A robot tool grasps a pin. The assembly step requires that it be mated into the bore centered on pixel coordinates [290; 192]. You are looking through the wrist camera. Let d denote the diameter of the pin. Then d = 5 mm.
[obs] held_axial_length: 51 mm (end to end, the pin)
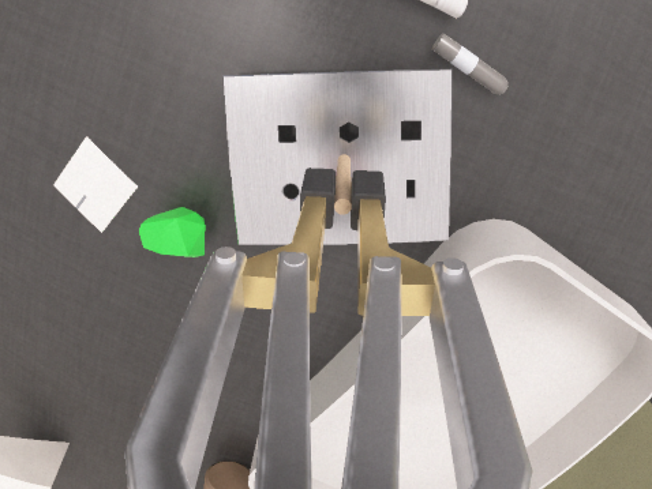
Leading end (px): [344, 160]
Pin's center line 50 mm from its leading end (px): [342, 205]
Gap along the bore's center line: 7.8 mm
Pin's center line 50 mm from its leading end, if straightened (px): [340, 210]
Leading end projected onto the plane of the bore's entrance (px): [344, 155]
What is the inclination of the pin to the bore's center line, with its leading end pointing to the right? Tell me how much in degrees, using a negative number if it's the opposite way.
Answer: 0
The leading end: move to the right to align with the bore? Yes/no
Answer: No
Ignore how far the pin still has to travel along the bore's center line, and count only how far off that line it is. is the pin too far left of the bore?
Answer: no
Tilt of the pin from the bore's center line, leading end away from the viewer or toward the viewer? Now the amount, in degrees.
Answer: Away, 2°
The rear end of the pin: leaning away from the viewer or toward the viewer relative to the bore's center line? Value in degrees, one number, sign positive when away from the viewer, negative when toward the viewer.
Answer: -2
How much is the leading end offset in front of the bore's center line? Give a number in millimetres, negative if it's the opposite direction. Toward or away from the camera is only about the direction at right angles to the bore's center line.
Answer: +20.8
